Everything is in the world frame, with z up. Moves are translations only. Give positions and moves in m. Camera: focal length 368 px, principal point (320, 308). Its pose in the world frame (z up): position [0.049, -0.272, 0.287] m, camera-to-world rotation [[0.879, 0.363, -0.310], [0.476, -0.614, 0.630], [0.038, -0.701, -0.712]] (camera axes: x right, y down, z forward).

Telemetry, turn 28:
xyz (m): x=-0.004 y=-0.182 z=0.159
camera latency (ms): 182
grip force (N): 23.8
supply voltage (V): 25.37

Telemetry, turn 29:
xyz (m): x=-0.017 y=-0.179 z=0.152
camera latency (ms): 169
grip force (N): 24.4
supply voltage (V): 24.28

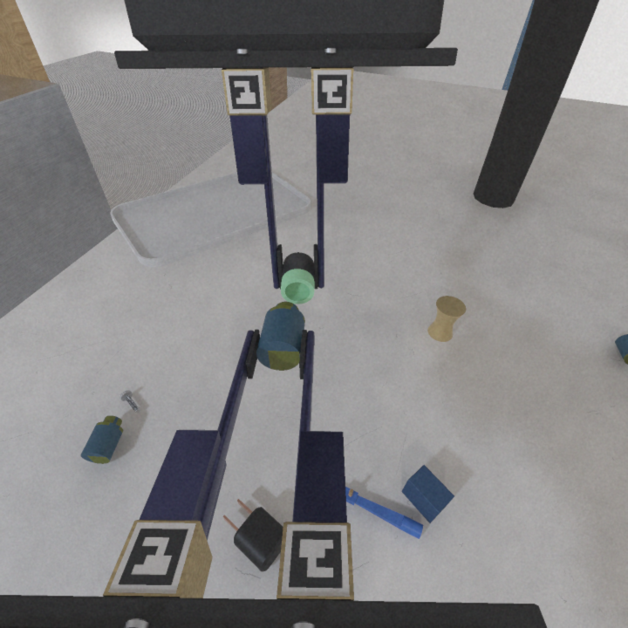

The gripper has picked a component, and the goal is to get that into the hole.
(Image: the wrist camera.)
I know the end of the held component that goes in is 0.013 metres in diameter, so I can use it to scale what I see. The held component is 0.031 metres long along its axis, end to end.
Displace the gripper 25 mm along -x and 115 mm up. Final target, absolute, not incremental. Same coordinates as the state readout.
x=-0.042 y=-0.179 z=0.267
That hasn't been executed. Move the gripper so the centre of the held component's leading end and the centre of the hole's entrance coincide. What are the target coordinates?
x=-0.018 y=-0.166 z=0.154
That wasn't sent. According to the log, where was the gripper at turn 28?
x=-0.004 y=-0.182 z=0.159
